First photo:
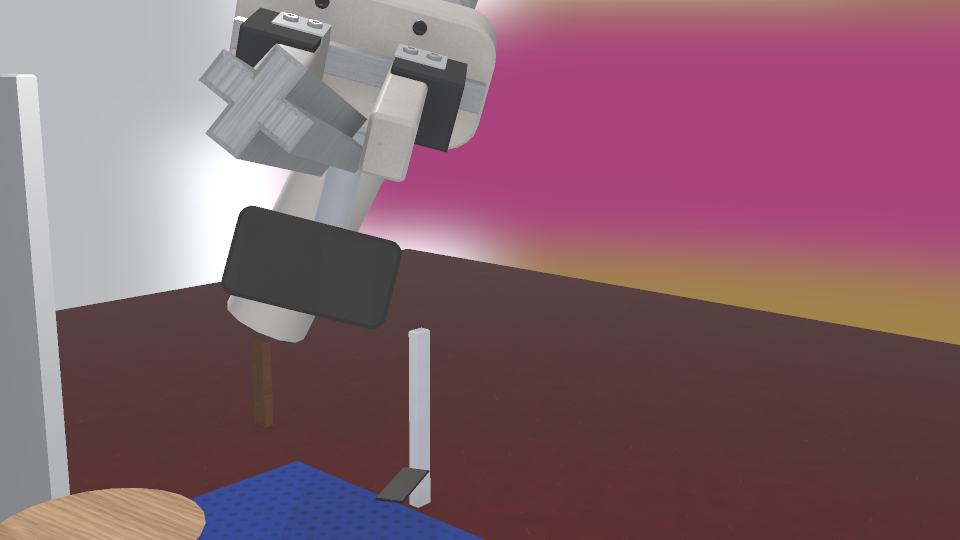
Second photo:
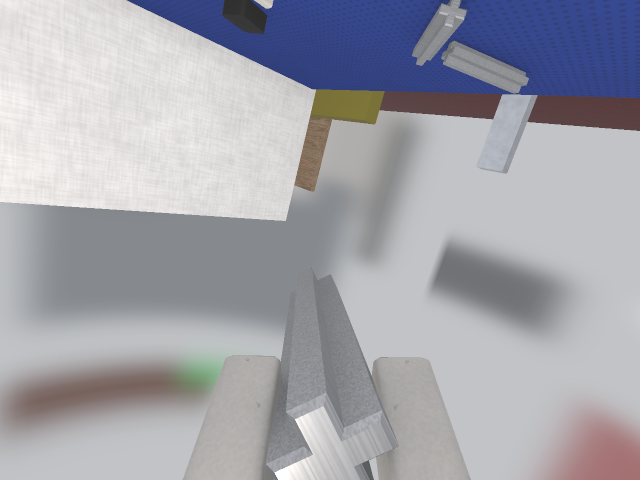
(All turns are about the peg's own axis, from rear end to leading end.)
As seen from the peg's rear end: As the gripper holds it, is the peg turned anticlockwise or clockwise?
Anticlockwise

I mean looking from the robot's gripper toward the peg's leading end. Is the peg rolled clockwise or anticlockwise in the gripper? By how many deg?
Anticlockwise, 24.8 degrees
